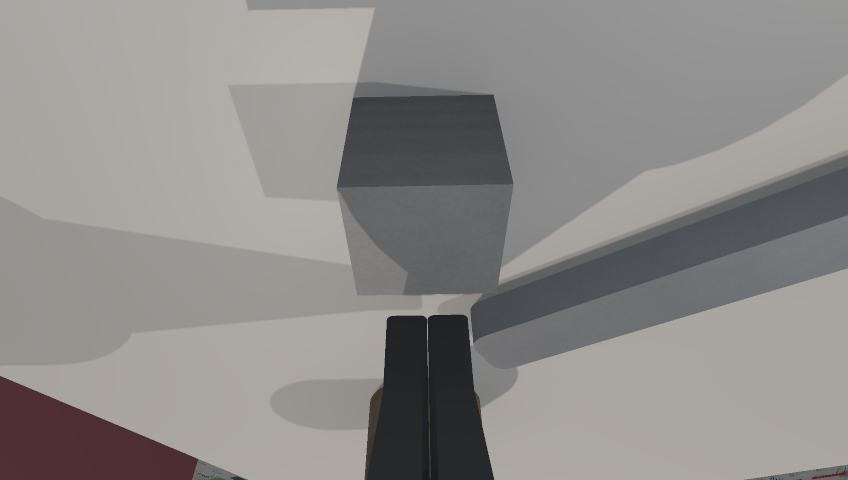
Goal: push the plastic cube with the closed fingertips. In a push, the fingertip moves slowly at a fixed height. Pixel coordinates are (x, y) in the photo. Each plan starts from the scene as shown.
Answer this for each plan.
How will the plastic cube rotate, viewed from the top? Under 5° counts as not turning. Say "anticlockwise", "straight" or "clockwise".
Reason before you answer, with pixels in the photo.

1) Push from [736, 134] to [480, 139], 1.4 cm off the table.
Center of mass: [425, 195]
Looking along the push, its line passes 1.3 cm right of the center of mass.
Pushing on the right turns it counterclockwise.
Answer: anticlockwise

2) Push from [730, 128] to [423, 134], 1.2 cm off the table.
Center of mass: [425, 195]
Looking along the push, its line passes 1.3 cm right of the center of mass.
Pushing on the right turns it counterclockwise.
Answer: anticlockwise

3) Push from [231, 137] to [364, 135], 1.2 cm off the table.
Center of mass: [425, 195]
Looking along the push, its line passes 1.3 cm left of the center of mass.
Pushing on the left turns it clockwise.
Answer: clockwise
